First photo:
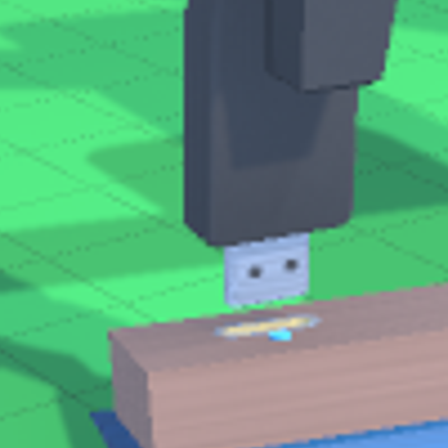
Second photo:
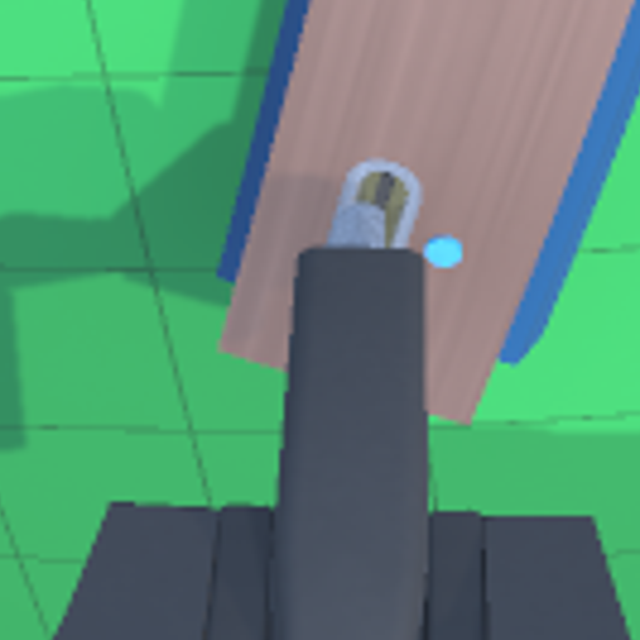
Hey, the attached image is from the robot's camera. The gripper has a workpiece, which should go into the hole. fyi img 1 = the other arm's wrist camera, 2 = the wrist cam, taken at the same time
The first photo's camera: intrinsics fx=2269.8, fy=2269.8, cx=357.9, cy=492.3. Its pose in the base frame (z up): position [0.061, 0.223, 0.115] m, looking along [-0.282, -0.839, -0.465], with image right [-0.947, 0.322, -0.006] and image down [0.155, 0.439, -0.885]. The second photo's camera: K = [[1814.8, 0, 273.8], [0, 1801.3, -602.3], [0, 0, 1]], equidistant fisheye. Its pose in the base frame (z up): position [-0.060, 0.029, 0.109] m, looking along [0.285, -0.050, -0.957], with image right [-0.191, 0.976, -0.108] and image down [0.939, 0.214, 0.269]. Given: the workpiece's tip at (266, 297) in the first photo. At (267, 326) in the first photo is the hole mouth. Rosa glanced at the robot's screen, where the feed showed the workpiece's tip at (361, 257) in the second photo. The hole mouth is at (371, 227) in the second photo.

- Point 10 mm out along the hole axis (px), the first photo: (260, 219)
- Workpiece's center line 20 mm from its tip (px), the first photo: (271, 85)
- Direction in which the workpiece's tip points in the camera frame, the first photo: [-0.04, 0.87, 0.49]
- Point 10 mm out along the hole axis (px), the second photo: (329, 346)
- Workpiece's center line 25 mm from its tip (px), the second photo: (346, 614)
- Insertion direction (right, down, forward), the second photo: [0.25, -0.23, 0.94]
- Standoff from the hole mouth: 2.7 mm
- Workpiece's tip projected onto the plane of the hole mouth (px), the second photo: (371, 226)
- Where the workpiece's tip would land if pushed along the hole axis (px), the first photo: (268, 326)
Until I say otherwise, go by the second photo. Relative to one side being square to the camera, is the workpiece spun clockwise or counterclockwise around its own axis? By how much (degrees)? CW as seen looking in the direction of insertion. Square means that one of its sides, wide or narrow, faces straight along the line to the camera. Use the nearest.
0 degrees
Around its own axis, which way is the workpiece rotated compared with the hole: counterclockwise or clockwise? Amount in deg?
Counterclockwise, 11 degrees
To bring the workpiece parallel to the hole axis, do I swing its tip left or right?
Right
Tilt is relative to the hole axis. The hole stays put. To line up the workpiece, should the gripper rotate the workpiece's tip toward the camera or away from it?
Rotate the tip 3° toward the camera.
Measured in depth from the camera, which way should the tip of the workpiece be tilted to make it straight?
Toward the camera
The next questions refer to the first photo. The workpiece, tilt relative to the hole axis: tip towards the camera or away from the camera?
Away
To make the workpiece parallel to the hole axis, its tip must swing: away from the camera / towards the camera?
Towards
